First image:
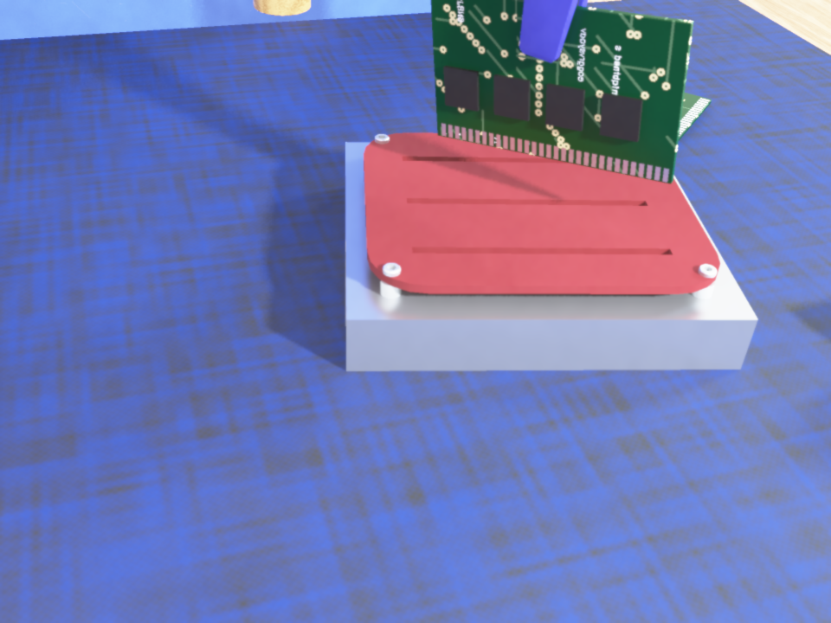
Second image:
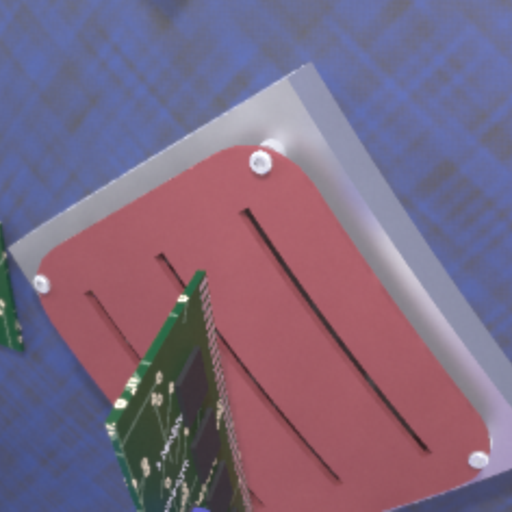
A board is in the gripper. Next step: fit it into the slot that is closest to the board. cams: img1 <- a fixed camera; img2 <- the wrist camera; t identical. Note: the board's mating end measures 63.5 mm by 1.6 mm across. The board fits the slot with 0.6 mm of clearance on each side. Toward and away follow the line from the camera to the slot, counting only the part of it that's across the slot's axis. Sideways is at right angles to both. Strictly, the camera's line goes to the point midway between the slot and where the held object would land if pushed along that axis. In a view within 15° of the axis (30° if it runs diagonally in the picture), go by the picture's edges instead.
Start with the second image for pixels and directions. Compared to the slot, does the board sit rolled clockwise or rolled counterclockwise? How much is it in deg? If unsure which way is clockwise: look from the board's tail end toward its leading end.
33° clockwise
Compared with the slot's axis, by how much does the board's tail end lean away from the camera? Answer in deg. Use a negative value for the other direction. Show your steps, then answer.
Leading end at (226, 405)
20 mm back along its center line: (195, 479)
If it were straight, that would be at (186, 471)
The difference has a component of 3.0 px farther from the camera
At about 3.44 px/mm, that's 3.0 / 3.44 = 0.9 mm
Its tail end leans asin(0.9 / 20) = 3° that way, so its leading end points closer to the camera
=> 3
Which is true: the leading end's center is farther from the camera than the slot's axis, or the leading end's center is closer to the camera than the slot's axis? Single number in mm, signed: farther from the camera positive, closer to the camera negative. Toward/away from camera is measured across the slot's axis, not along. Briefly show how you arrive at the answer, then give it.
The second image: leading end at (226, 405), slot at (250, 380)
The first image: leading end at (548, 157), slot at (528, 202)
Let g be the gap along the axis, d the offset away from the second image's camera, and s the offset to the right in the second image
s ≈ -1.5 mm
In the second image it looks 7.0 mm out along the axis: 0.67 g + 0.74 d = 7.0
In the first image it looks 3.6 mm across the axis (right is positive): -0.66 d - 0.75 s = 3.6
Solving: g = 14.6 mm, d = -3.8 mm
=> -3.8
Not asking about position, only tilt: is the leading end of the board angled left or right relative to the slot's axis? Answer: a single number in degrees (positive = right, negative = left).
-6
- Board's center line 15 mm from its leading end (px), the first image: (550, 103)
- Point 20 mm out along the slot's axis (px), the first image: (537, 133)
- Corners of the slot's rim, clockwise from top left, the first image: (406, 198), (645, 200), (647, 205), (407, 203)
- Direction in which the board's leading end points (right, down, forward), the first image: [0.06, 0.78, 0.62]
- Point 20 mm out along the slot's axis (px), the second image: (216, 437)
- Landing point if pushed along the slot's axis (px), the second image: (250, 365)
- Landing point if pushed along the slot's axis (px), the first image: (541, 207)
